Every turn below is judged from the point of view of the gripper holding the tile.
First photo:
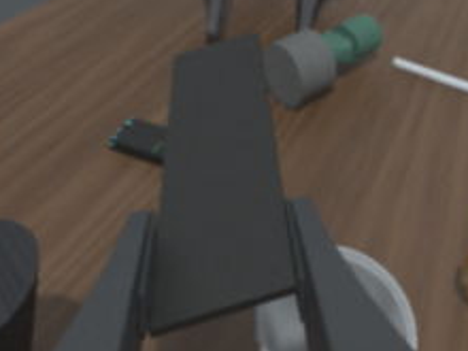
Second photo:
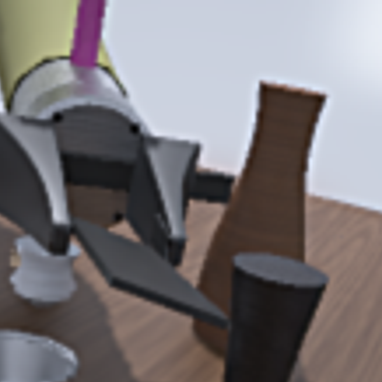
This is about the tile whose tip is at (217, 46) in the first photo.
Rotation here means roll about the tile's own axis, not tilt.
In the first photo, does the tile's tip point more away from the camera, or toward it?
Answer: Away

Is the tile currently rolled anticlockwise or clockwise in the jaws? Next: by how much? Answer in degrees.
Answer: Anticlockwise, 15°

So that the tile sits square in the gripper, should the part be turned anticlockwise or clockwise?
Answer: Clockwise
